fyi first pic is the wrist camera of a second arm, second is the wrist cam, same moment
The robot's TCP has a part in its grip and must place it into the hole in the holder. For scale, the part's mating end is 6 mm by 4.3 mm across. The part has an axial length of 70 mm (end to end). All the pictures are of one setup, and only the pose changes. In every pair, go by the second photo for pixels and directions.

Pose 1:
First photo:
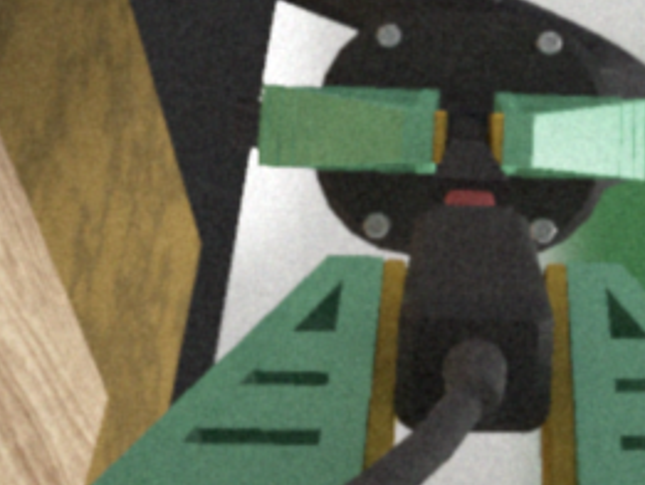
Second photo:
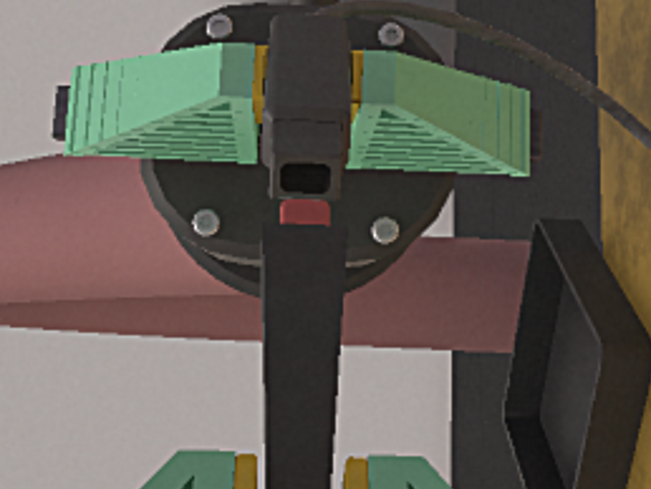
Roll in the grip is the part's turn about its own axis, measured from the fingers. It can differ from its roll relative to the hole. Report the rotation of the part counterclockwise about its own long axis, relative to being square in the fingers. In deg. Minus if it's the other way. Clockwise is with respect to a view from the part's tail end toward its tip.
0

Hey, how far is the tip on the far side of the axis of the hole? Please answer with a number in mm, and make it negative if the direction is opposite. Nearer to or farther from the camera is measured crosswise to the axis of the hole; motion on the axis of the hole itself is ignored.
0.0
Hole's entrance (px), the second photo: [305, 178]
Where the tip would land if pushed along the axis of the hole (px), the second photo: [305, 178]
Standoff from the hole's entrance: 7.1 mm

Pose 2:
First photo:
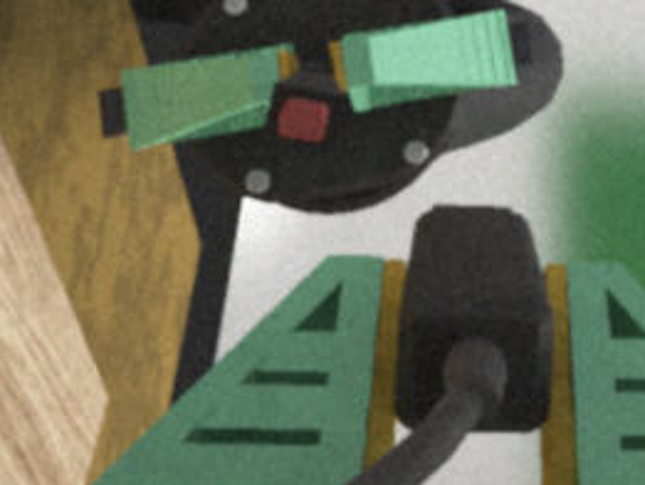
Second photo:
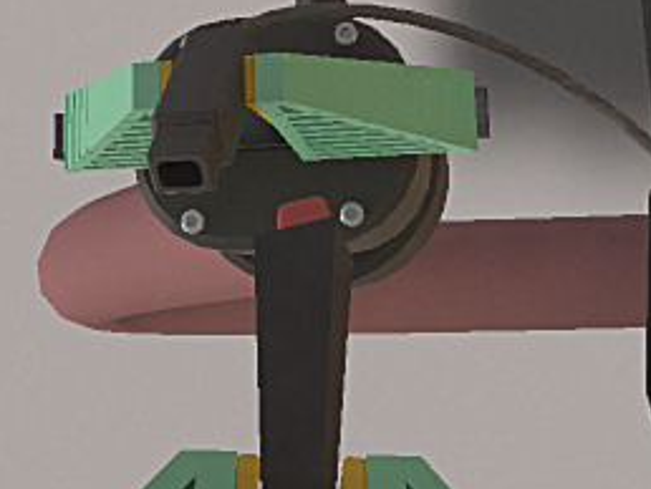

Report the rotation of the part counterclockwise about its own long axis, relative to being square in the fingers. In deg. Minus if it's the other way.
20

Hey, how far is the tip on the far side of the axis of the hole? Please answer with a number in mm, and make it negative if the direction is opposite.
-16.8
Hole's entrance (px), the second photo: [179, 174]
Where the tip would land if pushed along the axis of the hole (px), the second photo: [322, 117]
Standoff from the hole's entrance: 21.5 mm
